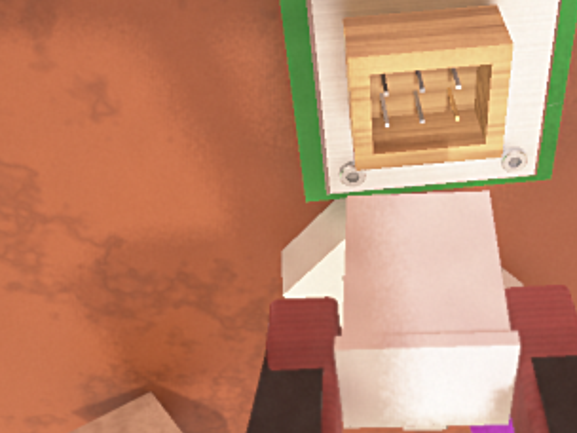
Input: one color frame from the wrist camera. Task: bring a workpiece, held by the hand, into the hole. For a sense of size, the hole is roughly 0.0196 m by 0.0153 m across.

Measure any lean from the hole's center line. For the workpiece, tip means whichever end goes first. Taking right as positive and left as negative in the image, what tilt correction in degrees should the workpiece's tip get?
-5°
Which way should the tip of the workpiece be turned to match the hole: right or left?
Left
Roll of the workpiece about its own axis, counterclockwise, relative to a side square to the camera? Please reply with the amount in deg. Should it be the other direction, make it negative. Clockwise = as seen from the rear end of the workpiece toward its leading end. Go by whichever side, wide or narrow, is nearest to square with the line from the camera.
-2
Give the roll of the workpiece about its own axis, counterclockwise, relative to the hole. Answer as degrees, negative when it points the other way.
0
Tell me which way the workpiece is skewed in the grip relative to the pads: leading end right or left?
Right
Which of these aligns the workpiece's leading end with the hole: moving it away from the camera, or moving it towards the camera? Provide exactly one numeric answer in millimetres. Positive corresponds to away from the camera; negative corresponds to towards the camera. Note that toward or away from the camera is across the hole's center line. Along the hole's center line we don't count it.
1.7
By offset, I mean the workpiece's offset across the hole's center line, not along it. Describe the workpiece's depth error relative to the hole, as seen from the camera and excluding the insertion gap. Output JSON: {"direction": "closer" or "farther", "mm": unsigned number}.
{"direction": "closer", "mm": 1.7}
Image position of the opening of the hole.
[430, 111]
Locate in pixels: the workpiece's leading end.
[417, 233]
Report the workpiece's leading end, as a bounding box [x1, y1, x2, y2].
[346, 189, 488, 272]
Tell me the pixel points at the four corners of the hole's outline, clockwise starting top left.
[369, 74], [492, 63], [485, 144], [373, 154]
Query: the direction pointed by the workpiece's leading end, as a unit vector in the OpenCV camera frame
[0.01, -0.75, 0.67]
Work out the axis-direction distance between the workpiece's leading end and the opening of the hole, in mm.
30.3 mm
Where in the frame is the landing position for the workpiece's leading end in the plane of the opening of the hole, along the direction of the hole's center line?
[393, 111]
